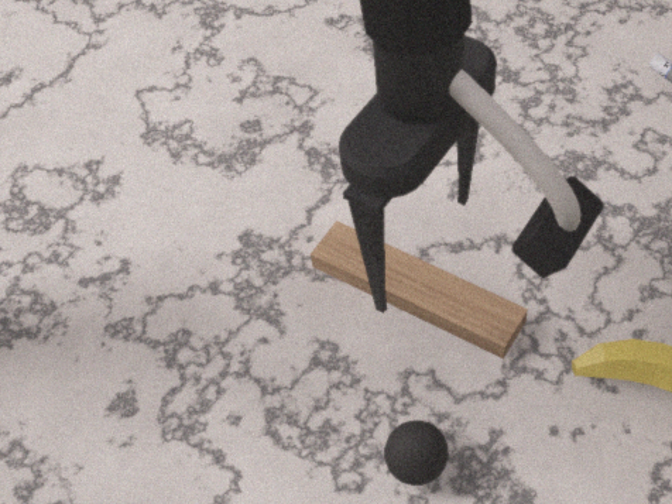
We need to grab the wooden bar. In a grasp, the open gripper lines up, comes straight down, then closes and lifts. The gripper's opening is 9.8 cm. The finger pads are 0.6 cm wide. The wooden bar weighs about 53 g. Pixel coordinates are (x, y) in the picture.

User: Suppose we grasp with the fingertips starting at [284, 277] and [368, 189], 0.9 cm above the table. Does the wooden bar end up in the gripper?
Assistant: No.
